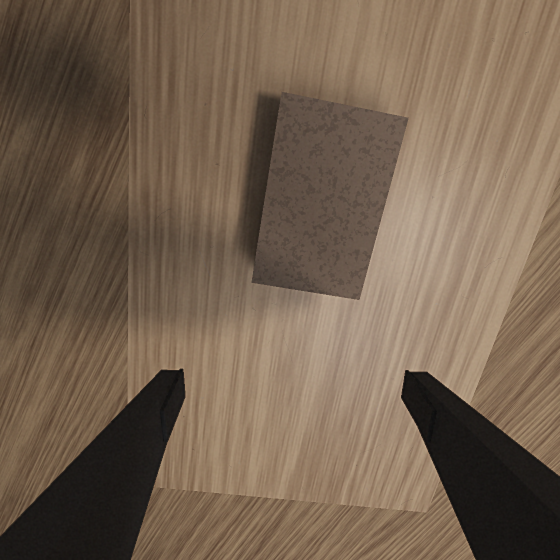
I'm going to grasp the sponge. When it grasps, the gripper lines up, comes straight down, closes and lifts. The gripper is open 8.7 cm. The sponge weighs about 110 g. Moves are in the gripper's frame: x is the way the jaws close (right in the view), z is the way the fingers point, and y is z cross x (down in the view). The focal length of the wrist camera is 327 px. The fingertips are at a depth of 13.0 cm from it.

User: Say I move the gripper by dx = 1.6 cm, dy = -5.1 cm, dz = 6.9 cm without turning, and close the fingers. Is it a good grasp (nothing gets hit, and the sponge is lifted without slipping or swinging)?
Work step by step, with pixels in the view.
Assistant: Open fingertips: [239, 227] and [396, 230]
Their height above the table: 0.8 cm
Way in: clear.
The fingers overlap it by 1.7 cm from their tips.
Width at the pads: 6.0 cm
Once gripped, the pads press on it about 5° from head-on.
Weight: about 110 g
Center of mass: [320, 203], 1.4 cm horizontally from the middle of where it's gripped
The pads can hold that.
Answer: Yes
